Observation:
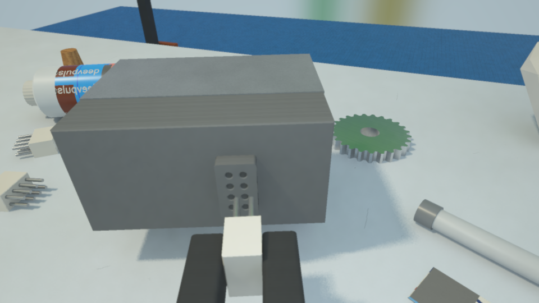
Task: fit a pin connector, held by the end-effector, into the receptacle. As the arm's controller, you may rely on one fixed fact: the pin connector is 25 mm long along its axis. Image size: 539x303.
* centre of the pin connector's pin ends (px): (245, 214)
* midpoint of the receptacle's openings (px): (237, 192)
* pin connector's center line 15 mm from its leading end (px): (244, 249)
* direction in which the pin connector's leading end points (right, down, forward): [-0.04, -0.61, 0.79]
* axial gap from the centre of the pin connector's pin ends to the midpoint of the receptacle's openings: 7.8 mm
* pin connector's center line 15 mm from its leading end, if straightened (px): (244, 247)
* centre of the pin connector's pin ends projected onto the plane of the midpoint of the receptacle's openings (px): (246, 199)
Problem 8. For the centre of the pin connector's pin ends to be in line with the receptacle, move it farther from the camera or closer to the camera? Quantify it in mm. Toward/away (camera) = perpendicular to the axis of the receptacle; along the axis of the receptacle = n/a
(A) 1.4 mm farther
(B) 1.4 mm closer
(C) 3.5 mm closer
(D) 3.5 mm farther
C
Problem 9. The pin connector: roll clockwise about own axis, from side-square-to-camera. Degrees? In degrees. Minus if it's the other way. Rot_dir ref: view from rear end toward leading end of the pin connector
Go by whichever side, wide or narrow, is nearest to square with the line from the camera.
-4
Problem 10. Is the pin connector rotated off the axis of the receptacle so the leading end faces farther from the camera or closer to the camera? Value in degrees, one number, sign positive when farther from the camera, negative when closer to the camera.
-4
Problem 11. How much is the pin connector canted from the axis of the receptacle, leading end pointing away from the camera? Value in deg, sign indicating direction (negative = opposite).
-4
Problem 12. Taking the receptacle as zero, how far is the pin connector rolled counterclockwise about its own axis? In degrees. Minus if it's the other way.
0
